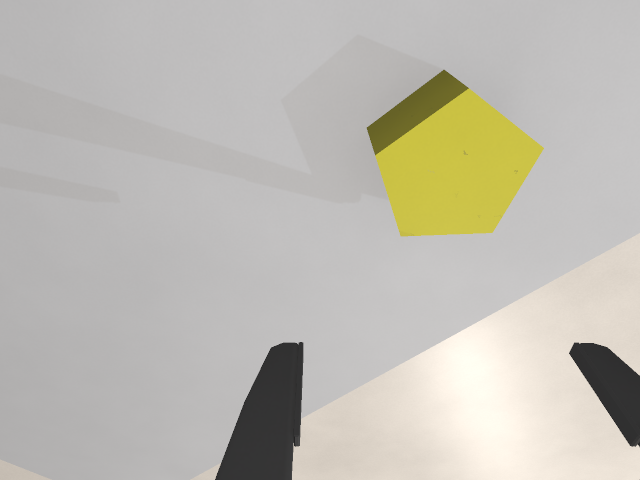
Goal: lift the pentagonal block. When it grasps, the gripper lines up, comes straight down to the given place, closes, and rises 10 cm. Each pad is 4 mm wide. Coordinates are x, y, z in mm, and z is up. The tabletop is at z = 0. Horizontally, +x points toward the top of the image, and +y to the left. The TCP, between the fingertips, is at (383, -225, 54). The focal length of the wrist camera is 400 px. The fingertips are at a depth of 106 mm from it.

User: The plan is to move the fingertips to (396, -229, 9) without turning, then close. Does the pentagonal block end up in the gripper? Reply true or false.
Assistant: false
